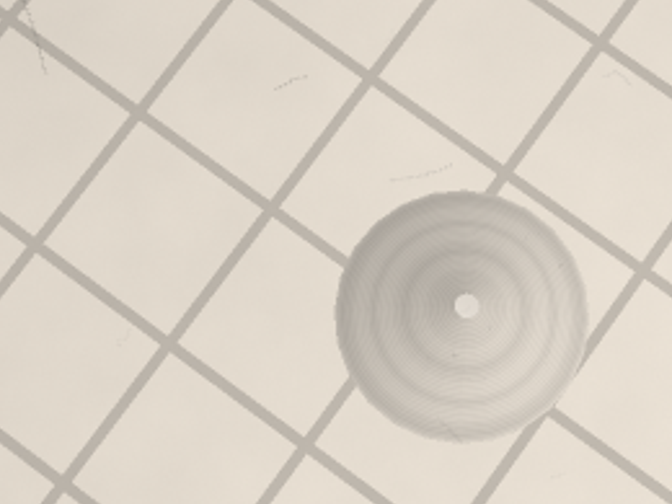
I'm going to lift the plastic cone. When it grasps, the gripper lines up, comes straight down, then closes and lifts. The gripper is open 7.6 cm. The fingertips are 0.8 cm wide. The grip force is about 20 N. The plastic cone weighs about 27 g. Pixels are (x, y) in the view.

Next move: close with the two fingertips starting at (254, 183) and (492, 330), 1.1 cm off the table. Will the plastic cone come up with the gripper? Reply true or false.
false
